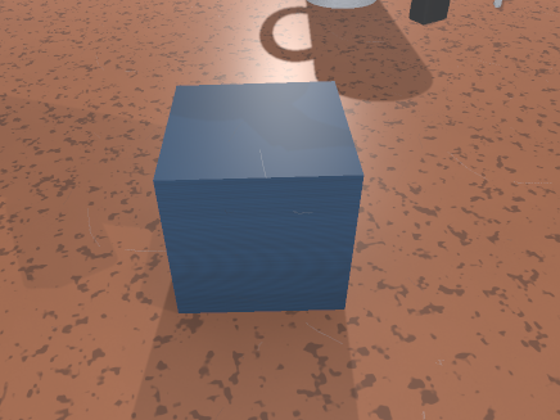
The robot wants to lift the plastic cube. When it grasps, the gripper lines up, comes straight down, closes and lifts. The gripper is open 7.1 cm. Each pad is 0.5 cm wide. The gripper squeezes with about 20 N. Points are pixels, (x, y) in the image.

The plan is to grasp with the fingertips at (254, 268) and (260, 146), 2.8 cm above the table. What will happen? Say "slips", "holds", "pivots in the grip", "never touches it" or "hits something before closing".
holds
